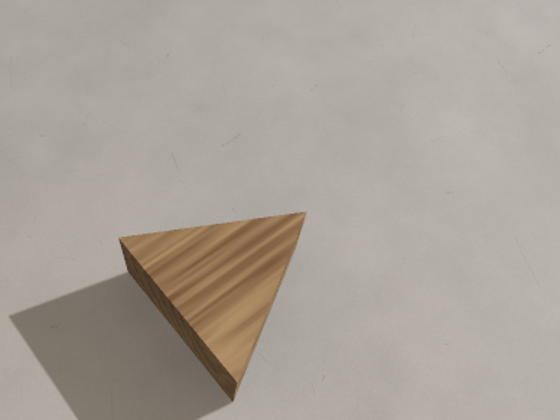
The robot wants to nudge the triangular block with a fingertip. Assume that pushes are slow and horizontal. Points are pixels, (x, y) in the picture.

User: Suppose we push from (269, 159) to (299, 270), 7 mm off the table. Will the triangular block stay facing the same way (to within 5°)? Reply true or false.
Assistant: false
